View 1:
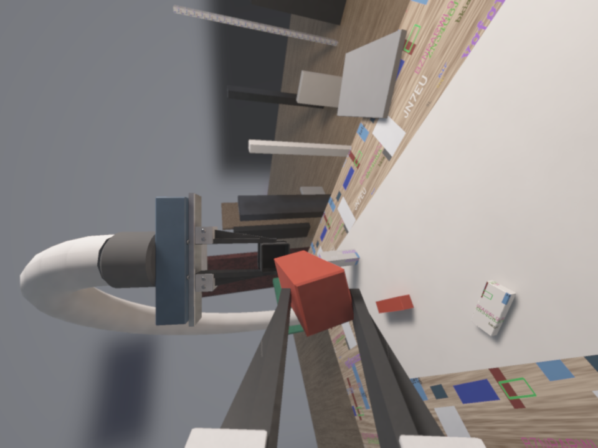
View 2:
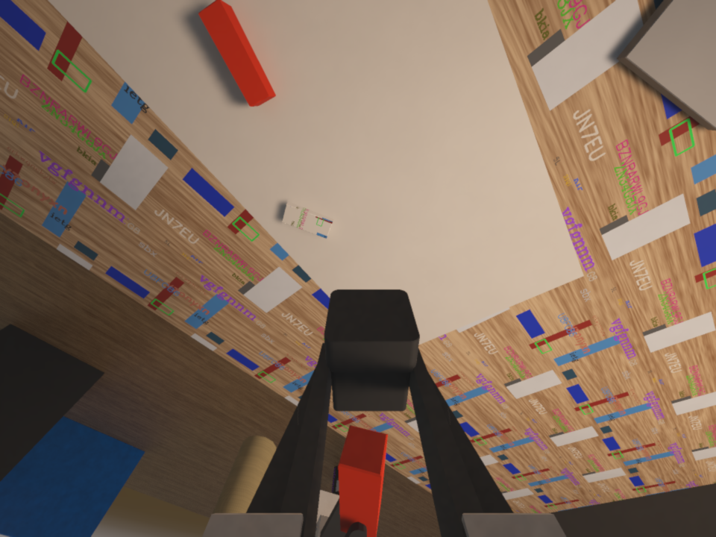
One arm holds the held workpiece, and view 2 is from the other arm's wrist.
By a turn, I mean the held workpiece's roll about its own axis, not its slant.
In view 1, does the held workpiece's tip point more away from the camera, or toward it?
Away
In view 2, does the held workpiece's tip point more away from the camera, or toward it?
Toward
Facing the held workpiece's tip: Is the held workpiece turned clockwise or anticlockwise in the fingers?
Clockwise
